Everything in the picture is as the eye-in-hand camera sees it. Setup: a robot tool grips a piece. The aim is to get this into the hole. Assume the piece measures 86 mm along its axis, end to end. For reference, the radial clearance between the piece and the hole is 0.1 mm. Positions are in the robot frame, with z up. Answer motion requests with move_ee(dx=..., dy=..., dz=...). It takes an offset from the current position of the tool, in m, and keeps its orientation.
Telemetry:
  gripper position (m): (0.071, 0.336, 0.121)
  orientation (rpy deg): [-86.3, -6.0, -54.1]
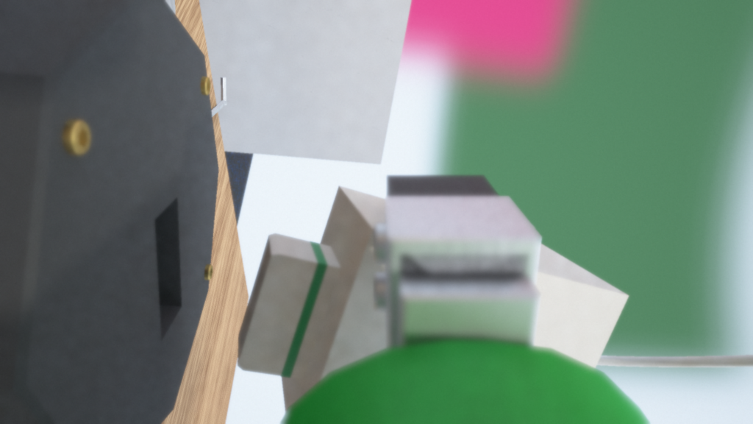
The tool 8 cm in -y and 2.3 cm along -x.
move_ee(dx=-0.023, dy=-0.080, dz=0.000)
